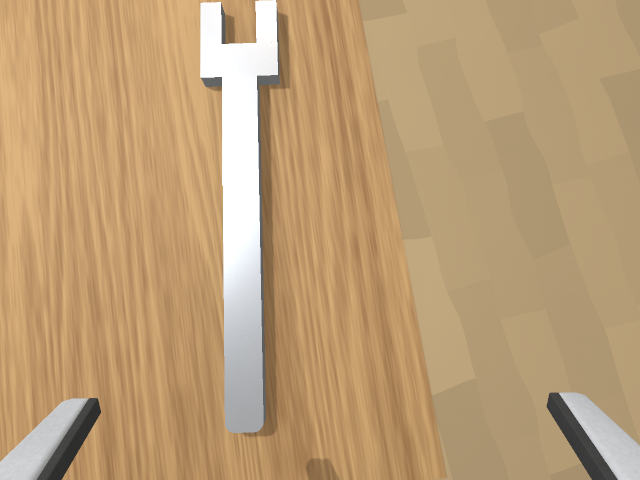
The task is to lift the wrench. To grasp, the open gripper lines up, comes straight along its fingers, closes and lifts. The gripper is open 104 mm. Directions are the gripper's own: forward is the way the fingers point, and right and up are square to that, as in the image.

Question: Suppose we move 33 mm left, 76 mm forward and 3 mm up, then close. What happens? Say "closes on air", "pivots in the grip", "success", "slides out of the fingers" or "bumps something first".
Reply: closes on air

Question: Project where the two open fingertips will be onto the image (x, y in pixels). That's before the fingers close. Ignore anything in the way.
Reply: (97, 257) and (373, 254)

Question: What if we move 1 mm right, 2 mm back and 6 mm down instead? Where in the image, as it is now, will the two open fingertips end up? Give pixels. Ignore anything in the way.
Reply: (107, 430) and (552, 425)

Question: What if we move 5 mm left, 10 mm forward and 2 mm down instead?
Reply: (100, 384) and (510, 379)

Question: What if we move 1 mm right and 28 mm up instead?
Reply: (79, 298) and (573, 292)
